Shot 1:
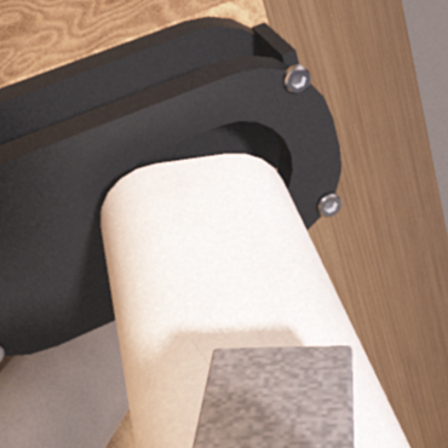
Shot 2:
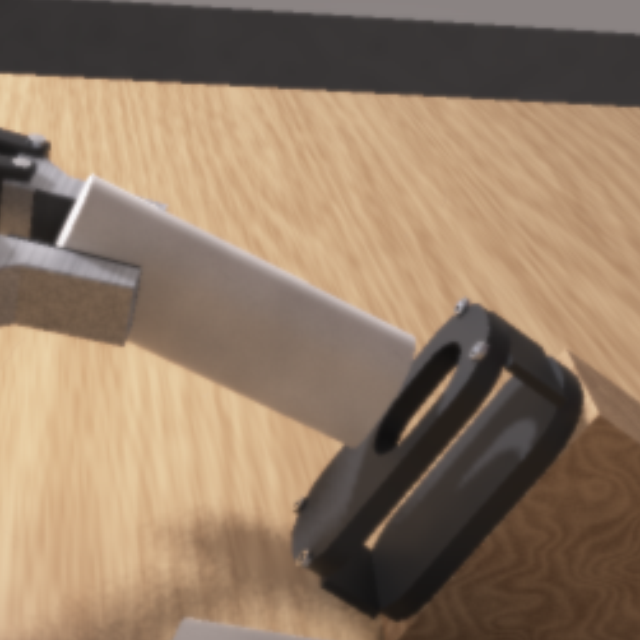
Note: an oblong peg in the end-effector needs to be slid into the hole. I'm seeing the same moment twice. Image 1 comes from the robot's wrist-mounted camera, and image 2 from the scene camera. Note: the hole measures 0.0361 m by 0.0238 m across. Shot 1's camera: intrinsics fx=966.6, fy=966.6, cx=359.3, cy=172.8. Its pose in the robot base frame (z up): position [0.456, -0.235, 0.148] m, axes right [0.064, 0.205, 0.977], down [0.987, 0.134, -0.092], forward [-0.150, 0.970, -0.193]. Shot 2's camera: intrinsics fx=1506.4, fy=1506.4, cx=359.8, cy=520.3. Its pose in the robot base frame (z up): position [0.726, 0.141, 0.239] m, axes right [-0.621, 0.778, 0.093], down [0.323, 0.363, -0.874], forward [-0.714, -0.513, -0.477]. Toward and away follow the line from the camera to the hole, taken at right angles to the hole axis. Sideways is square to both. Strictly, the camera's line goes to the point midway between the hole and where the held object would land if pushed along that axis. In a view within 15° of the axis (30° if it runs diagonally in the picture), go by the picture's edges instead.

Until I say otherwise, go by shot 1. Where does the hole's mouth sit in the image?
[207, 188]
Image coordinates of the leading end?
[195, 210]
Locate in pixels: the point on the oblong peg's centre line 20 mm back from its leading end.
[215, 272]
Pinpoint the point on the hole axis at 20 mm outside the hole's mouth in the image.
[241, 239]
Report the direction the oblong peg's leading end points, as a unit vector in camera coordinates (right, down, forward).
[-0.30, -0.49, 0.82]
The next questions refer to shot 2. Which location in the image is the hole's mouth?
[416, 398]
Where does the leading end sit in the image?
[381, 392]
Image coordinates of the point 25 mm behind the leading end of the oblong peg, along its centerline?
[296, 350]
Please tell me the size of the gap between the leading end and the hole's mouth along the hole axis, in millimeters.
7.9
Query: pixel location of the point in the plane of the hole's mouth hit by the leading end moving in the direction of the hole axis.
[405, 408]
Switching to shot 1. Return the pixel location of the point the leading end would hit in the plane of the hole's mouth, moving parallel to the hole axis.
[183, 191]
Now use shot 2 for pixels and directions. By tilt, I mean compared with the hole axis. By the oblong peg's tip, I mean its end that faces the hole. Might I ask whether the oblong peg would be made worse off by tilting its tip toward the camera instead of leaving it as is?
Yes
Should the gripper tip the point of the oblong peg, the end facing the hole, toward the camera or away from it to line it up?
Away from it
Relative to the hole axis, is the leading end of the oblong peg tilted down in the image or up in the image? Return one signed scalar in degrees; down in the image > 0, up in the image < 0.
-7.7
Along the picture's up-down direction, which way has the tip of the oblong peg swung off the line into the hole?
Upward
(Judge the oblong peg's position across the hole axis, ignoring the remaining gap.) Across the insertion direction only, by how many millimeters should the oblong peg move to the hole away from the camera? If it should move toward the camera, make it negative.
-2.7 mm
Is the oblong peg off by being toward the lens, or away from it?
Away from the lens, 2.7 mm.
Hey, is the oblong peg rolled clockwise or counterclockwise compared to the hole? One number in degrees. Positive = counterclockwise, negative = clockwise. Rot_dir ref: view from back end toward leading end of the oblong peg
-11.9
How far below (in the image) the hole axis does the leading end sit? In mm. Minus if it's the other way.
+3.8
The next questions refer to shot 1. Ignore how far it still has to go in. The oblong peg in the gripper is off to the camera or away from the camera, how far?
To the camera, 2.4 mm.
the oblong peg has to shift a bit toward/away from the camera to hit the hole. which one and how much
away, 2.4 mm
